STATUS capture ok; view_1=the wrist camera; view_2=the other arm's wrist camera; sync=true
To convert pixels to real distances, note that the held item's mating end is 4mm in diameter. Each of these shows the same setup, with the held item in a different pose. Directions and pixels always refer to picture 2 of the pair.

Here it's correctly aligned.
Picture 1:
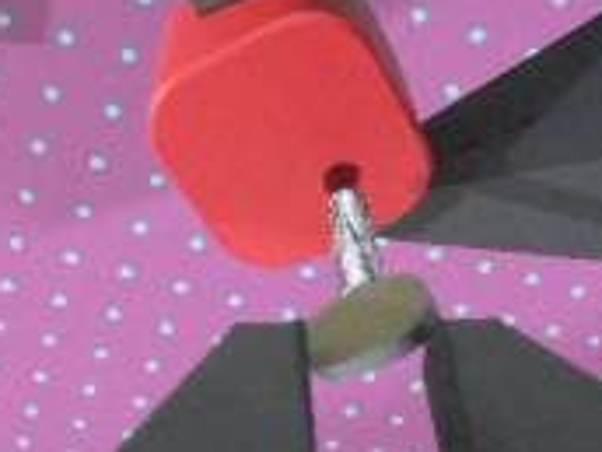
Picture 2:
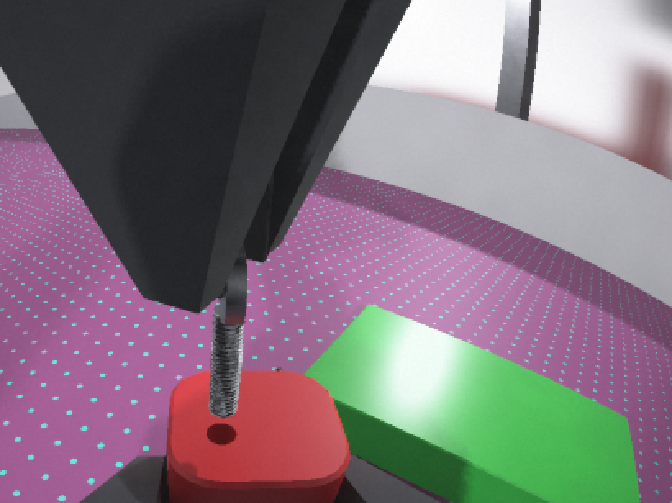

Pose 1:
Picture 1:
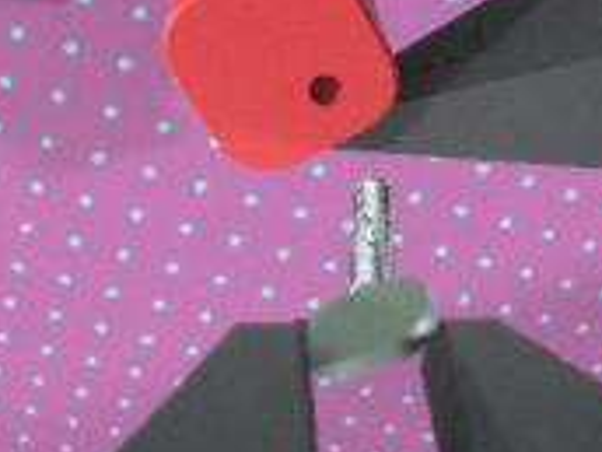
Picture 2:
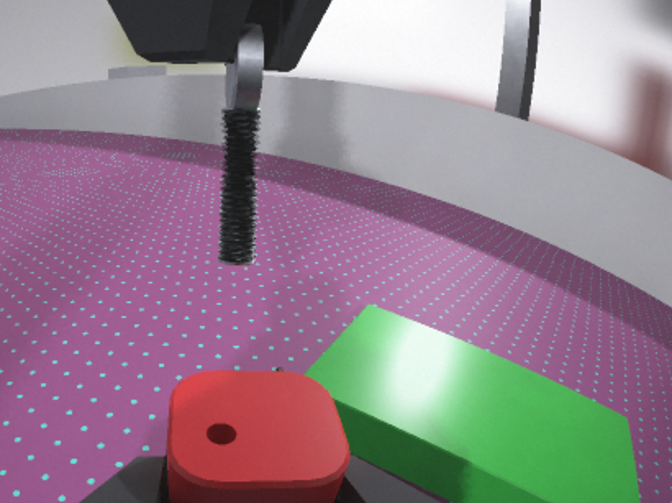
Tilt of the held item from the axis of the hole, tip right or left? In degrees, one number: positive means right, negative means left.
1

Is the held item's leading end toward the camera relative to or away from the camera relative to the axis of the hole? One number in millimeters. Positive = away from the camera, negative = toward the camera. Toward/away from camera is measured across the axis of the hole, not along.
-3
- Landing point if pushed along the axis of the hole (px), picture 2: (223, 450)
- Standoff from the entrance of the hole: 28 mm
